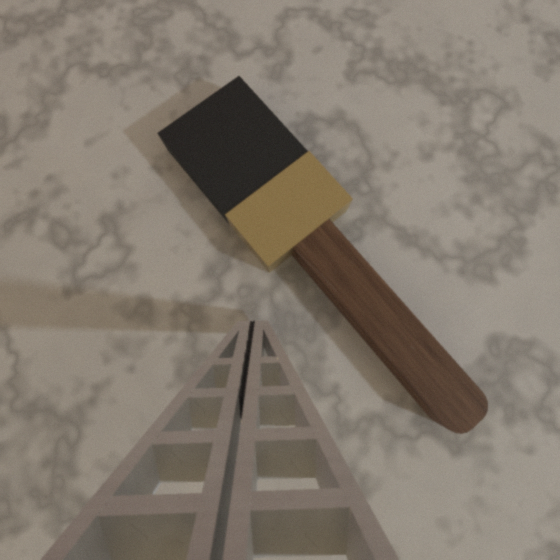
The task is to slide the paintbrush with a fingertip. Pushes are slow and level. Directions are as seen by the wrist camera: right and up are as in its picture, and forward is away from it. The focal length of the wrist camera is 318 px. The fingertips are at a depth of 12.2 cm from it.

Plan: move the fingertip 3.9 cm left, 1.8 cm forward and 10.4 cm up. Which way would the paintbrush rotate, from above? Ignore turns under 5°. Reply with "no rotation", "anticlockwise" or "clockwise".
clockwise
